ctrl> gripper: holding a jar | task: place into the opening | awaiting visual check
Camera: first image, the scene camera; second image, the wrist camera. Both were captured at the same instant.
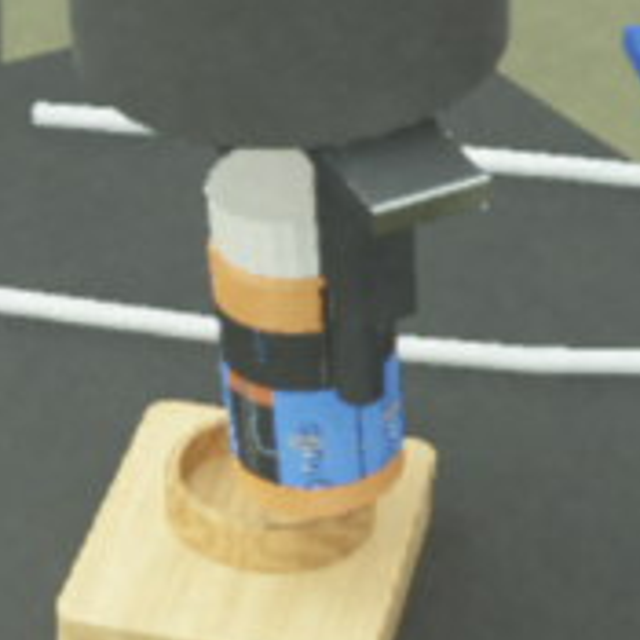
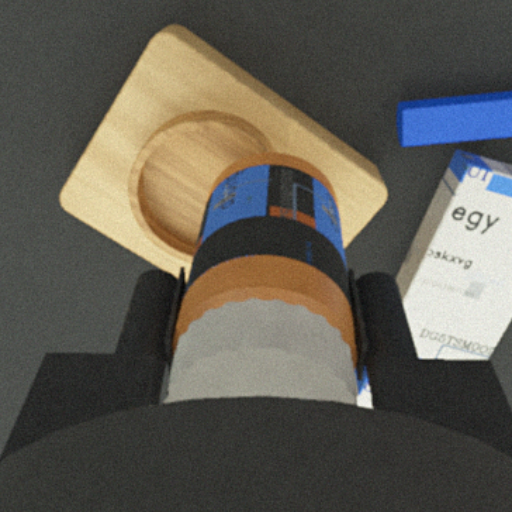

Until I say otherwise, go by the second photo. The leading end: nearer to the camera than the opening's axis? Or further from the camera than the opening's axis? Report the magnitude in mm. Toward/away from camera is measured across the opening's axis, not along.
4.9 mm nearer

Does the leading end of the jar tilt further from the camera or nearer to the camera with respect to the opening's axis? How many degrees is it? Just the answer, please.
8° nearer

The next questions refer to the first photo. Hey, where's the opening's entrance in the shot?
[272, 468]

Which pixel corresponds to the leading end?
[320, 470]

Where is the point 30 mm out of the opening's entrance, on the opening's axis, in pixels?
[279, 351]

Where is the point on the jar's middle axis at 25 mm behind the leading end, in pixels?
[311, 372]

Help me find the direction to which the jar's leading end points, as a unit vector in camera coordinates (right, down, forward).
[0.08, 0.78, 0.62]

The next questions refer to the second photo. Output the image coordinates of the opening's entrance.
[205, 197]

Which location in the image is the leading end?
[272, 208]

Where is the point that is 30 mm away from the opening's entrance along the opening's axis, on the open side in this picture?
[192, 243]

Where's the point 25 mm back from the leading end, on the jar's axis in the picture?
[269, 262]

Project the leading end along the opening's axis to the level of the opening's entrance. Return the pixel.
[272, 192]

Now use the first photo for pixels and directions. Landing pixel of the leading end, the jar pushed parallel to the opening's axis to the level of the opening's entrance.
[316, 516]

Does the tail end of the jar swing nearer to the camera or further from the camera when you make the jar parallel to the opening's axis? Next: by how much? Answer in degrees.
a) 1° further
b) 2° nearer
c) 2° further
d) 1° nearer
c

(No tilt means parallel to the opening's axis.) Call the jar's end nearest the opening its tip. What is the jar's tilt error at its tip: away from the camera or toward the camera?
The tip is off by 2° away from the camera.
